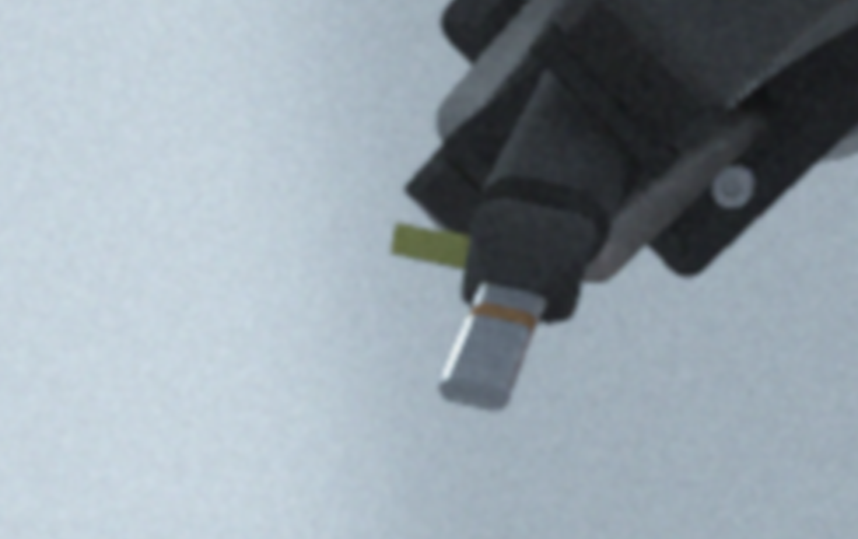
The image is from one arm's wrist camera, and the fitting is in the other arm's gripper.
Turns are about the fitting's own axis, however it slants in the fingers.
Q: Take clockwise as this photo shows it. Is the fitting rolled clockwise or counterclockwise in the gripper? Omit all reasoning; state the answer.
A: Counterclockwise
